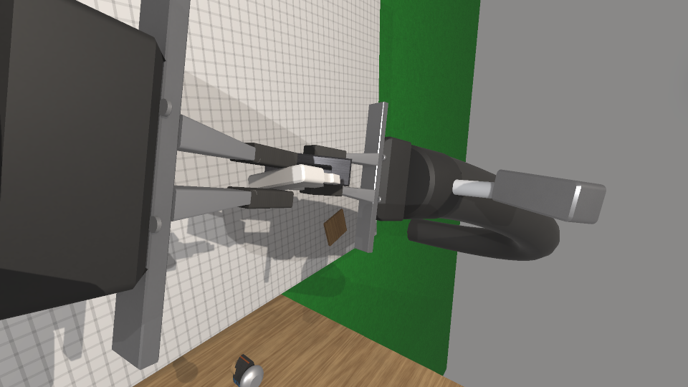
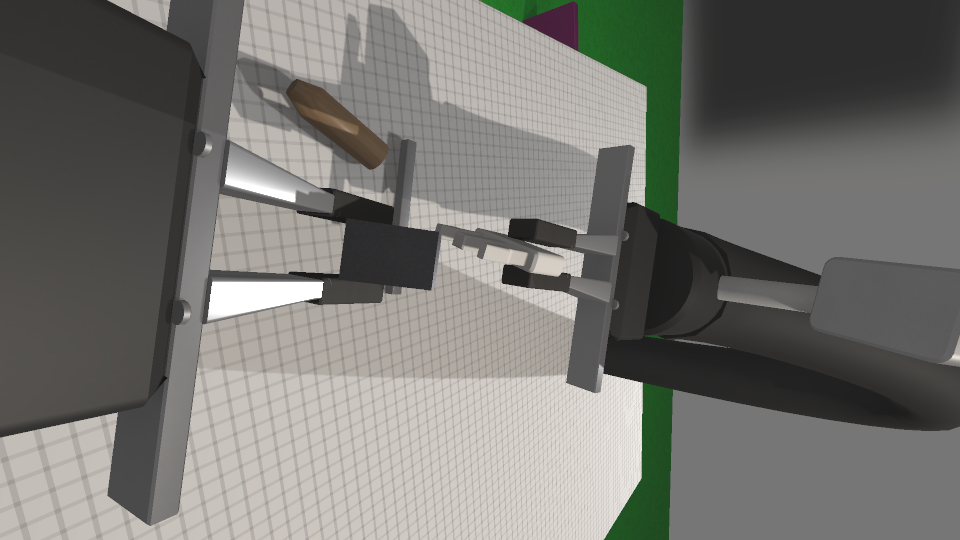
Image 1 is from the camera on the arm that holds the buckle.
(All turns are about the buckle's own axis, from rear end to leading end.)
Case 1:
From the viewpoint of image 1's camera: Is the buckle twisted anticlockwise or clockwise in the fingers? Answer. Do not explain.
Anticlockwise
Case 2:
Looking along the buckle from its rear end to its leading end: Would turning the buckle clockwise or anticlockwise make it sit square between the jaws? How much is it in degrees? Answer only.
Clockwise, 13 degrees
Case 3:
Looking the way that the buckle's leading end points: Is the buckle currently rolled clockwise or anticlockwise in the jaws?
Anticlockwise
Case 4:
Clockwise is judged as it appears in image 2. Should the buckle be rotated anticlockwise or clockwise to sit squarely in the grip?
Anticlockwise
